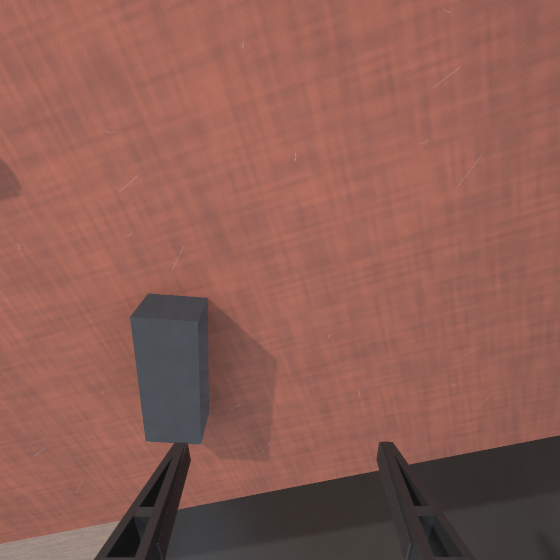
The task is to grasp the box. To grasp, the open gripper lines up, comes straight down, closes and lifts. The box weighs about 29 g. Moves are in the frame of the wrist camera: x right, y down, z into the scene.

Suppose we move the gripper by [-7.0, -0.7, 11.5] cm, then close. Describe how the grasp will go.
It's held firmly, and lifts cleanly.

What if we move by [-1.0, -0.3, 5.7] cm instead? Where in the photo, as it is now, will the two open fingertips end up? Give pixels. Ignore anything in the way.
[200, 386] and [324, 385]

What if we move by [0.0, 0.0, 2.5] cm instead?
[205, 419] and [359, 419]

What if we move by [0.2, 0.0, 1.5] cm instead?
[206, 430] and [371, 430]
